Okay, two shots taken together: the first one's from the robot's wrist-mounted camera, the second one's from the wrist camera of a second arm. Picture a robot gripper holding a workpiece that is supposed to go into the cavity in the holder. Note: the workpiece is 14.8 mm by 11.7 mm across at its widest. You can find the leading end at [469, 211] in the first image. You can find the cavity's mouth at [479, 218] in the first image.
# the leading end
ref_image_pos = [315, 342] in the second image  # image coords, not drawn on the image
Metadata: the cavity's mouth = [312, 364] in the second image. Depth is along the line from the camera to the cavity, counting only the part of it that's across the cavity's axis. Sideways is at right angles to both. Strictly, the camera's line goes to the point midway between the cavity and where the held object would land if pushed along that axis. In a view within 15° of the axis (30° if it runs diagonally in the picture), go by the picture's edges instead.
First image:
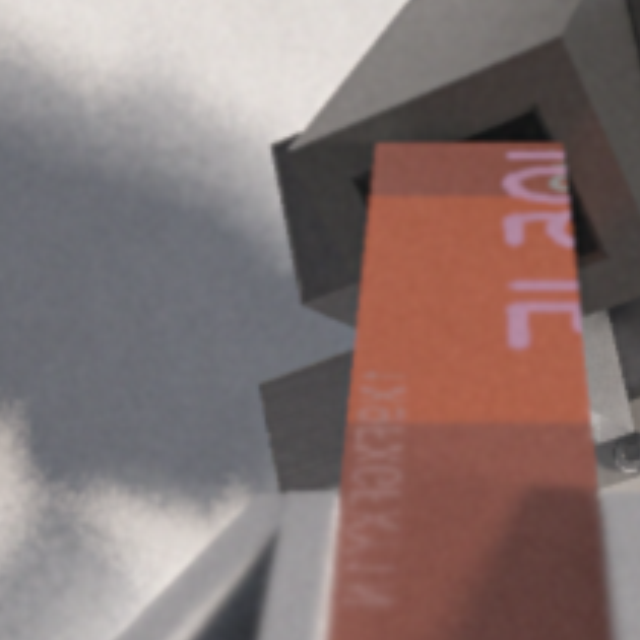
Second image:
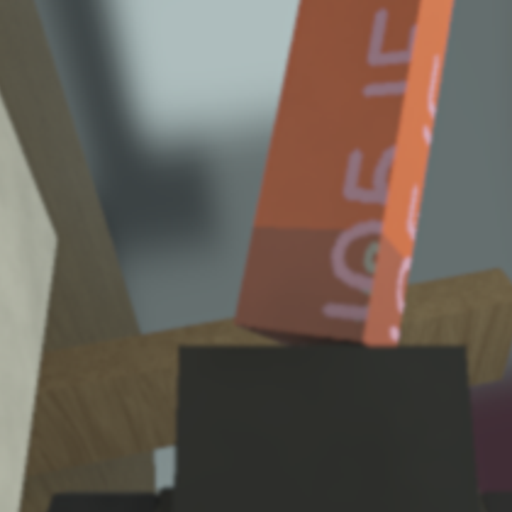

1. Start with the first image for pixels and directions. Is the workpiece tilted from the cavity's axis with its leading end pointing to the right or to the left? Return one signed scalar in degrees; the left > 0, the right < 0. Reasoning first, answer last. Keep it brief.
Leading end at [469, 211]
50 mm back along its center line: [469, 538]
If it were straight, that would be at [294, 526]
The difference has a component of 157.8 px to the right
At about 16.48 px/mm, that's 157.8 / 16.48 = 9.6 mm
Its back end leans asin(9.6 / 50) = 11° that way, so its leading end points to the left
Final answer: 11

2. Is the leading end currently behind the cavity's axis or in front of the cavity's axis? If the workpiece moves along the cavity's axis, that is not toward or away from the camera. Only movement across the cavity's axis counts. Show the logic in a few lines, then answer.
The first image: leading end at [469, 211], cavity at [479, 218]
The second image: leading end at [315, 342], cavity at [312, 364]
Let g be the gap along the axis, d the offset away from the first image's camera, and s the offset to the right in the first image
s ≈ -1.0 mm
In the first image it looks 0.0 mm out along the axis: 0.43 g + 0.9 d + 0.01 s = 0.0
In the second image it looks 2.4 mm out along the axis: 0.99 g + 0.1 d + 0.12 s = 2.4
Solving: g = 2.7 mm, d = -1.3 mm
Final answer: in front

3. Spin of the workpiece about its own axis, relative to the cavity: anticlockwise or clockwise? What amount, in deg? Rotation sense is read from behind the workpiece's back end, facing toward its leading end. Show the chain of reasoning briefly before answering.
Across its leading end, its midline runs from [378, 211] to [560, 211]
Matched to the cavity, that would run from [388, 249] to [551, 173]
So it's rolled about 26° clockwise
Final answer: 26 degrees clockwise
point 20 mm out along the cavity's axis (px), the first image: [423, 321]
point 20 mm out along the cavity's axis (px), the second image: [309, 192]
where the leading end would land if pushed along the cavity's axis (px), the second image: [316, 366]
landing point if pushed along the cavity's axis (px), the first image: [476, 199]
